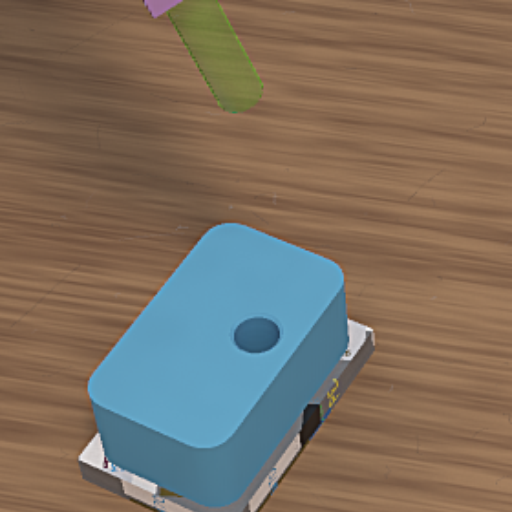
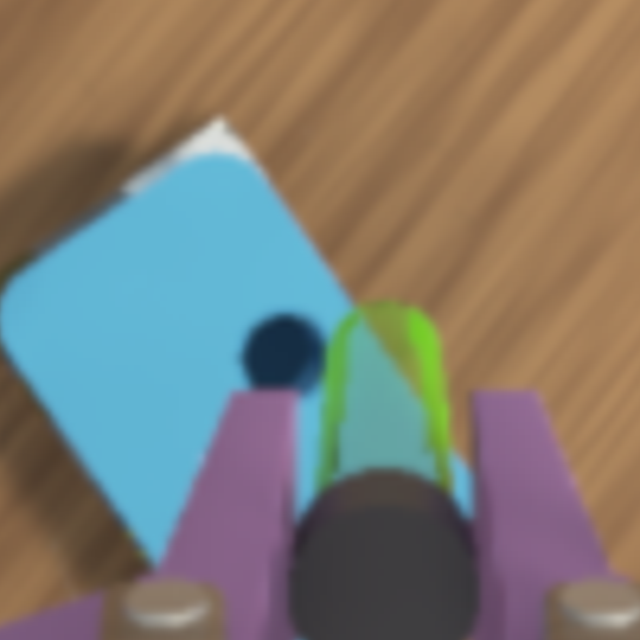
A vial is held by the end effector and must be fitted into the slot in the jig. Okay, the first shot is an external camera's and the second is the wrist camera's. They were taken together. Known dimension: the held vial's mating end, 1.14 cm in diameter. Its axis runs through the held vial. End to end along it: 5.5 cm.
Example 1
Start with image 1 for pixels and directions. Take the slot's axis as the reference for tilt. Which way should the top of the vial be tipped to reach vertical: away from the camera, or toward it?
toward
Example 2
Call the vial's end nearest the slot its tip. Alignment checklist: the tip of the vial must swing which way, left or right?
left
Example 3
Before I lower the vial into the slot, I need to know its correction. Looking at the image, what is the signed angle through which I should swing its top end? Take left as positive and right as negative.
-17°
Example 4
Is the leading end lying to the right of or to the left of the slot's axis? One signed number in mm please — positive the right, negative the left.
4.5
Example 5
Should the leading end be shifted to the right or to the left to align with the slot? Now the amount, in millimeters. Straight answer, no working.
Left, 4.5 mm
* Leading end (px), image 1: (242, 96)
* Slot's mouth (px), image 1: (256, 332)
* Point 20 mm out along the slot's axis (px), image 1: (249, 283)
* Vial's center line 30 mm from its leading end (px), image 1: (189, 2)
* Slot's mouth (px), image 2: (285, 358)
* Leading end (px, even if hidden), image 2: (383, 353)
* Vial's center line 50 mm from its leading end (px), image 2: (383, 564)
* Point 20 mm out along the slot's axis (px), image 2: (299, 364)
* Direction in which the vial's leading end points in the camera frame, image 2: [0.00, -0.19, 0.98]
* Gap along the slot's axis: 86.1 mm
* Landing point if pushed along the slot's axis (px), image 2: (296, 328)
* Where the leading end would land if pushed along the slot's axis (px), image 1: (273, 331)
